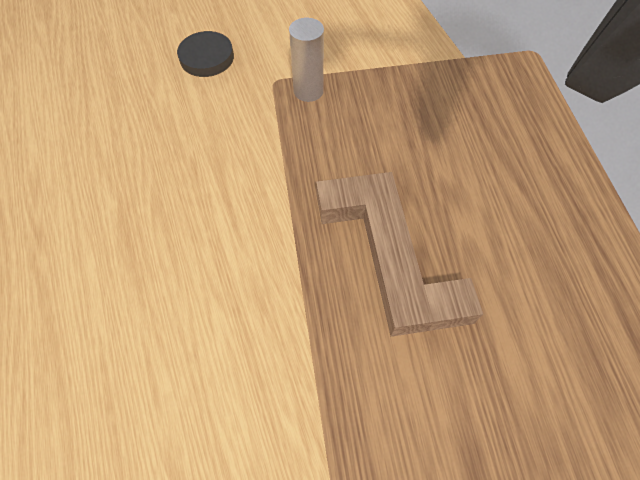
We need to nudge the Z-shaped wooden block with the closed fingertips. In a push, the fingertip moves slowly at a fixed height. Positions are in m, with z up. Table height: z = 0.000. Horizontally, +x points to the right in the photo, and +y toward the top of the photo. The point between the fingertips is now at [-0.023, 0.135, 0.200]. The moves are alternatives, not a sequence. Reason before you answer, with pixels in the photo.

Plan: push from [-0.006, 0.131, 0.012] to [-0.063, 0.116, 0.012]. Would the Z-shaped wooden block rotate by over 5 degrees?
Center of mass: [391, 249]
Path: [484, 275] to [413, 294]
Looking along the push, its line passes 0.041 m left of the center of mass.
Pushing on the left turns it clockwise.
Answer: Yes.

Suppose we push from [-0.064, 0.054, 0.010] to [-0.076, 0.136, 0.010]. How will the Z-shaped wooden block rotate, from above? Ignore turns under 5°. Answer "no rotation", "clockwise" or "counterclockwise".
Center of mass: [391, 249]
Path: [421, 376] to [394, 271]
Looking along the push, its line passes 0.001 m left of the center of mass.
That leaves almost no lever to turn it.
Answer: no rotation

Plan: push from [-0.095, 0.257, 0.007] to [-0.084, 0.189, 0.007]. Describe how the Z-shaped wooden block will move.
Center of mass: [391, 249]
Path: [364, 154] to [380, 216]
Looking along the push, its line passes 0.001 m right of the center of mass.
That leaves almost no lever to turn it.
Answer: It slides along with almost no turn.
